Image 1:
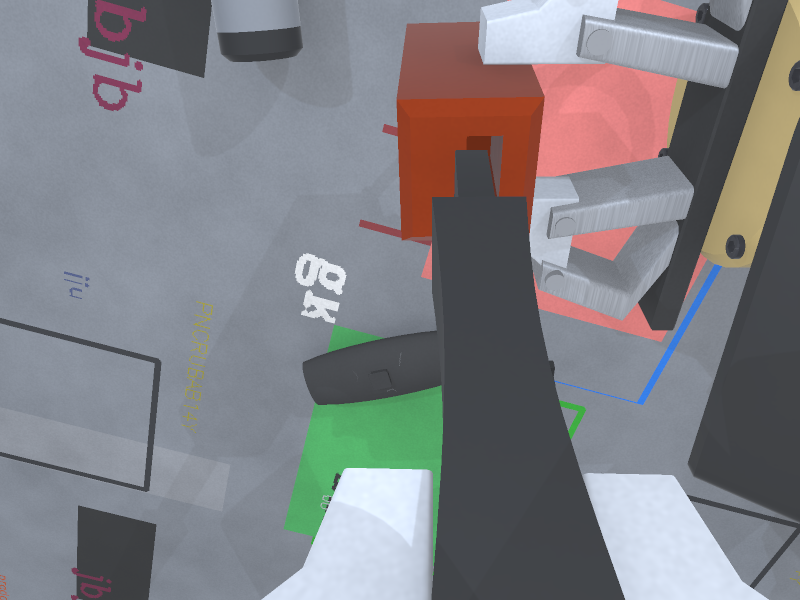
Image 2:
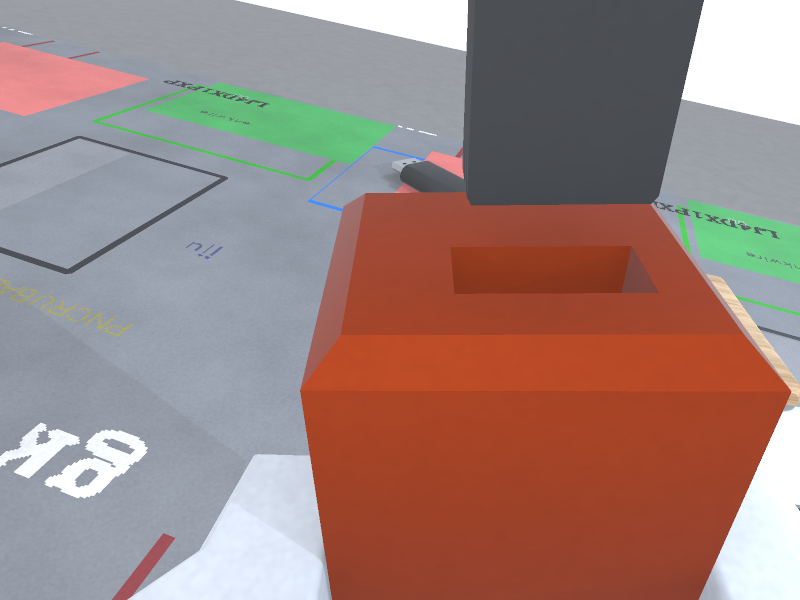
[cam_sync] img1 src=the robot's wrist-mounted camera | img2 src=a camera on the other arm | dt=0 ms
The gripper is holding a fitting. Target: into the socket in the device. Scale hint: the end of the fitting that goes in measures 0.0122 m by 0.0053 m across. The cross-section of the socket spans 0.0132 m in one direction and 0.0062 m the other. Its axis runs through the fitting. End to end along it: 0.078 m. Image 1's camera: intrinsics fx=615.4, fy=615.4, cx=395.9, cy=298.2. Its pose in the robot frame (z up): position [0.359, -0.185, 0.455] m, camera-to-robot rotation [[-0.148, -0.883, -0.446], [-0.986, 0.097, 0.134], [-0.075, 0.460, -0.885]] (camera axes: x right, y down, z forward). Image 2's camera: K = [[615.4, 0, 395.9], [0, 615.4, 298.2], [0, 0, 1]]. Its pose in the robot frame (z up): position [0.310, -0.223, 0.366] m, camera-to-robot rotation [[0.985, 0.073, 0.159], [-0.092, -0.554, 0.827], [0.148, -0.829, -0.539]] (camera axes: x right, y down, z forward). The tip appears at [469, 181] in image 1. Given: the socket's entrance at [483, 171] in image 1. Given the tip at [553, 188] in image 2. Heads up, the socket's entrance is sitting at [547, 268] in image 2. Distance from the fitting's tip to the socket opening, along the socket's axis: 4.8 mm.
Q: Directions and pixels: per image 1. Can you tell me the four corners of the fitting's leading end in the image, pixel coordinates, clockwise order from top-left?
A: [455, 150], [486, 150], [482, 211], [454, 211]

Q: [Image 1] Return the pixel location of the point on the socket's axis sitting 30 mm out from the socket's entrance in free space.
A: [496, 266]

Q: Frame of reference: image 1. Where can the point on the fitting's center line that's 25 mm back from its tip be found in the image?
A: [477, 263]

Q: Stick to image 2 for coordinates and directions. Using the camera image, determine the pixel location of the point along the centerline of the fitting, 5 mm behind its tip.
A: [563, 116]

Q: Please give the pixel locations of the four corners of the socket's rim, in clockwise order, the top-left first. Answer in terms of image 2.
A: [450, 247], [631, 245], [659, 292], [454, 293]

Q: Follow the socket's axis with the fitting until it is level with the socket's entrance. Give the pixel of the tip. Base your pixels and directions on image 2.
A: [546, 249]

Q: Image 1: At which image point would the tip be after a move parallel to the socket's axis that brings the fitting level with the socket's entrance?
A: [468, 169]

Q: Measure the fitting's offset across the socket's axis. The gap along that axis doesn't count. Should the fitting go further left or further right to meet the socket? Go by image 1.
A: right

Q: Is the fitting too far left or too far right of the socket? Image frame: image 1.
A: left

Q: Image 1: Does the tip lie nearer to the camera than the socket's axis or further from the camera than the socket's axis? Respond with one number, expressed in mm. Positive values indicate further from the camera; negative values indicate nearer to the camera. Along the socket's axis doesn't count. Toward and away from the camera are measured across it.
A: -0.7

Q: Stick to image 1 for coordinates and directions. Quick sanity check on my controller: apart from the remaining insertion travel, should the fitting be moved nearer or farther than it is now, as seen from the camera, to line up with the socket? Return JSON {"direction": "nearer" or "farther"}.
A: {"direction": "farther"}

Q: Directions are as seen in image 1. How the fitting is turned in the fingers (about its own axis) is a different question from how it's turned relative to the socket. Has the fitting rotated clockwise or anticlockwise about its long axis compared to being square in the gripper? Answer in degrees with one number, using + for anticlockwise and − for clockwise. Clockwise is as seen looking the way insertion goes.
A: 0

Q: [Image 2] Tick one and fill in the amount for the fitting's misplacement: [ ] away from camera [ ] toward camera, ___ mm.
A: Away from camera, 2.6 mm

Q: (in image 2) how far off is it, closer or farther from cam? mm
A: farther, 2.6 mm

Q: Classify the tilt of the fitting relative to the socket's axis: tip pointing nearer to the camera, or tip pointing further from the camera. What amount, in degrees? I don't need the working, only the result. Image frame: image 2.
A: 0 degrees
